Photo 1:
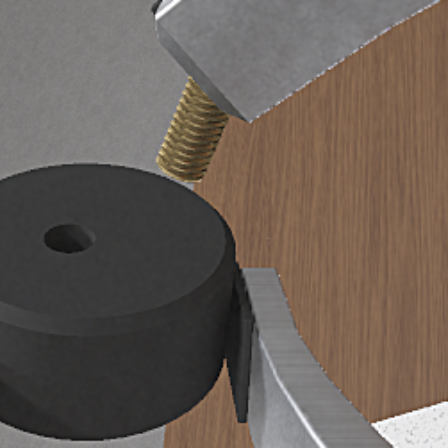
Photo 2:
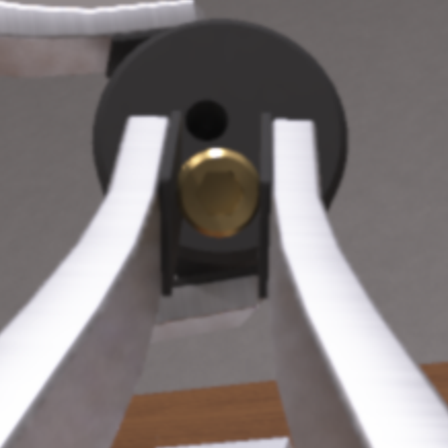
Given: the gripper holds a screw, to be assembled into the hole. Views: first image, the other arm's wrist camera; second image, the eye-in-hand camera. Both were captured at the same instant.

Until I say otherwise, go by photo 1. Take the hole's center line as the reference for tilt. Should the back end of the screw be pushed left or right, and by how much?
Left, 17°
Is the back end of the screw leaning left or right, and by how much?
Right, 17°
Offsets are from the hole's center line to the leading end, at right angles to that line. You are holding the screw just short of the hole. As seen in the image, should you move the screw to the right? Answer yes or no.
No
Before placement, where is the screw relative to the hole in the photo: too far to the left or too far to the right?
It's too far to the right.
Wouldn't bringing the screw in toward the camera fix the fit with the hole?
No
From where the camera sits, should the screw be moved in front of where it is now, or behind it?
behind
